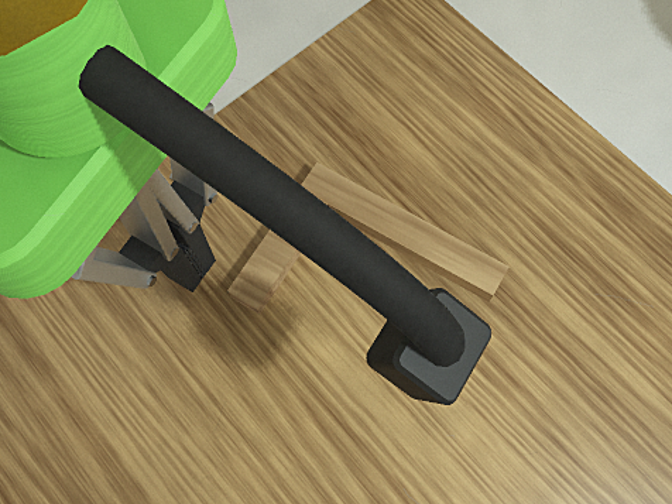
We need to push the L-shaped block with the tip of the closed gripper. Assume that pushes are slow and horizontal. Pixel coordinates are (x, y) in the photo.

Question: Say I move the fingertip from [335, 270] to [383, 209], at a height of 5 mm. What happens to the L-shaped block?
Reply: It slides along with almost no turn.
